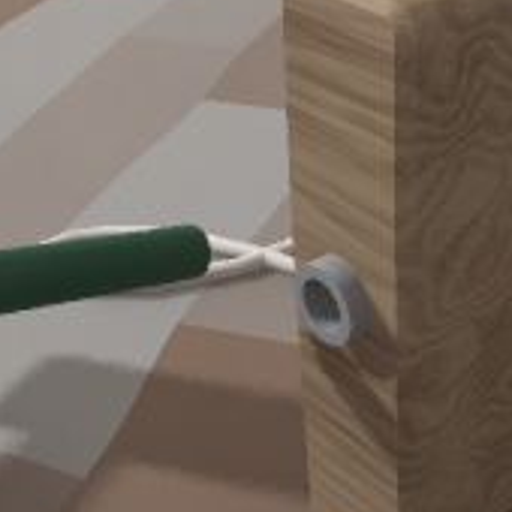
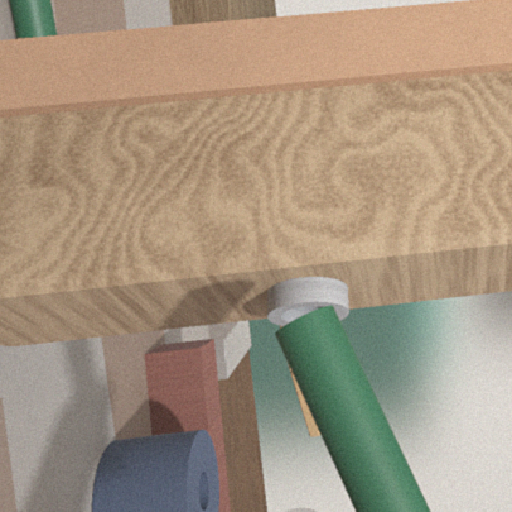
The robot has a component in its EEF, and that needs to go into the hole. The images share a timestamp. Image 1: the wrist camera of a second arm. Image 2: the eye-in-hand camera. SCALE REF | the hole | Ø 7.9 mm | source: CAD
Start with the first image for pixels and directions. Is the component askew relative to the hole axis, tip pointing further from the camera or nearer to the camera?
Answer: Further
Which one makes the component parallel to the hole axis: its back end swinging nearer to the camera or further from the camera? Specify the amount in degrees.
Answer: 22° further
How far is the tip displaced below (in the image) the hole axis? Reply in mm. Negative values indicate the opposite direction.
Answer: -14
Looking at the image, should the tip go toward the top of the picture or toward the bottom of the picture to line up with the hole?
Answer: Down
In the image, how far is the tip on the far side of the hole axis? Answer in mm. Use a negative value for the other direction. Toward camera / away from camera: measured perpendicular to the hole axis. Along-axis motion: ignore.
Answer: 14
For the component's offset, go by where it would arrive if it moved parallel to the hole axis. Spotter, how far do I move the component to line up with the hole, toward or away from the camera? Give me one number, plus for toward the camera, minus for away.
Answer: +14 mm
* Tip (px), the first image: (190, 251)
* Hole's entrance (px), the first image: (321, 305)
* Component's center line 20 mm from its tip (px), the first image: (87, 268)
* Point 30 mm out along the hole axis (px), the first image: (135, 402)
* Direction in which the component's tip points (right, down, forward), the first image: [0.45, -0.08, 0.89]
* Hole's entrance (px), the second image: (308, 315)
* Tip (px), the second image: (304, 320)
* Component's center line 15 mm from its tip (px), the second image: (357, 434)
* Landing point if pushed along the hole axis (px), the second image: (302, 265)
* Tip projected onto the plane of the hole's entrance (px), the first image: (231, 233)
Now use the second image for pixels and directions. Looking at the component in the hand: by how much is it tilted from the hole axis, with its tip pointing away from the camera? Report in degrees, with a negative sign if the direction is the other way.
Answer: -8
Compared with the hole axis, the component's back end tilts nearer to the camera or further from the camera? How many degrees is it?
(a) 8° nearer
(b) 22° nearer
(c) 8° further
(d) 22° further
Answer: c
